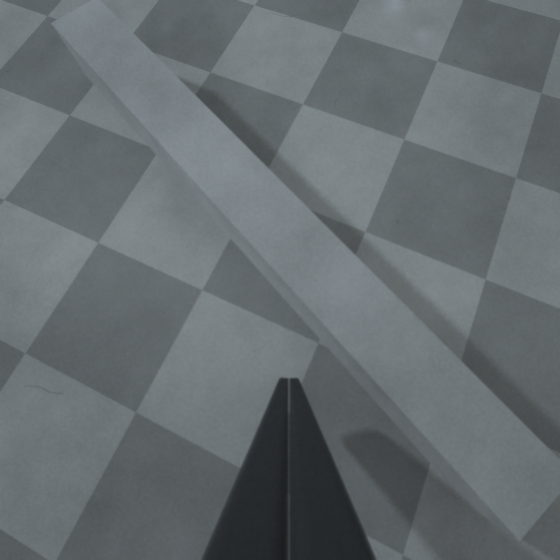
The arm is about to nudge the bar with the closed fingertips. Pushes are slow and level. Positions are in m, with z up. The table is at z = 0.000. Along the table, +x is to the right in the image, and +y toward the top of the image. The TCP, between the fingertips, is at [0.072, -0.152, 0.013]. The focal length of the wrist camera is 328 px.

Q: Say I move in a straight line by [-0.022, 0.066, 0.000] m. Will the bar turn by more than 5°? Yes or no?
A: No

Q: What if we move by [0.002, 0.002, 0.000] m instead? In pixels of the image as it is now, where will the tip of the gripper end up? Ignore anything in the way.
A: [293, 383]

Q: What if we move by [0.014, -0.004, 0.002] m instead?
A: [335, 401]

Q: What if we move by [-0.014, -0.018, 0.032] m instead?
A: [226, 478]
